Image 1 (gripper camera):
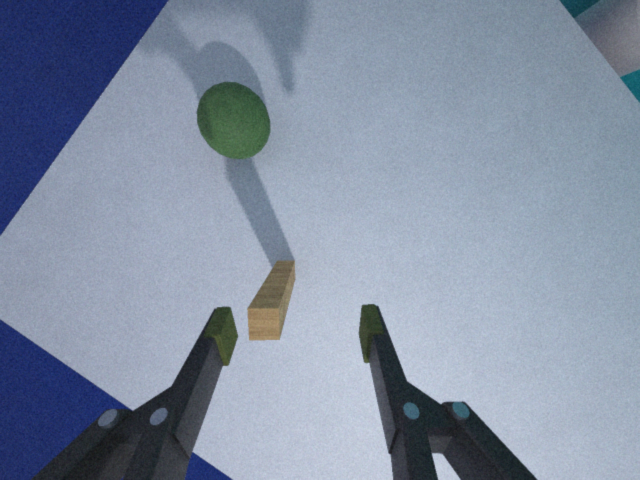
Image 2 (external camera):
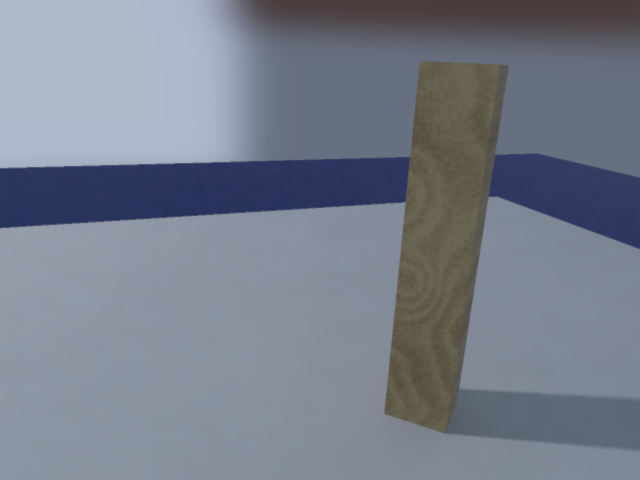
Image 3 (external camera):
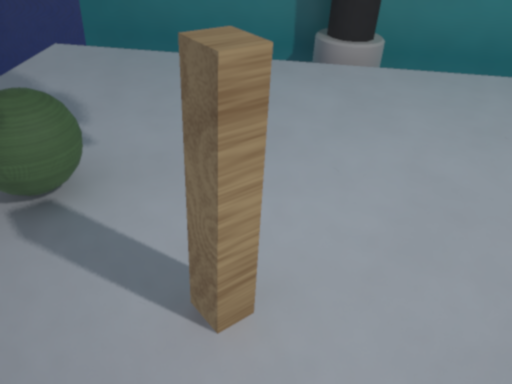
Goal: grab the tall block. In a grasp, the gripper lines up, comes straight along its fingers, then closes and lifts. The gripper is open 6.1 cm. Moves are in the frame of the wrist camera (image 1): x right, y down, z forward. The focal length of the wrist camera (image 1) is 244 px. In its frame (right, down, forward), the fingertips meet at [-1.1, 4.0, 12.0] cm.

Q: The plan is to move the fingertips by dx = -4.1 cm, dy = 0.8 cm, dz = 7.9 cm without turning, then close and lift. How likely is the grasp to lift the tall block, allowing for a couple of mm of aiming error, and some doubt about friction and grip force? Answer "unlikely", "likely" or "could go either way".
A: likely

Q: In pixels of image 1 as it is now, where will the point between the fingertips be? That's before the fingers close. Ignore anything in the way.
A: [256, 298]

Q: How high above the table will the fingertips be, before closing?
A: 9.2 cm
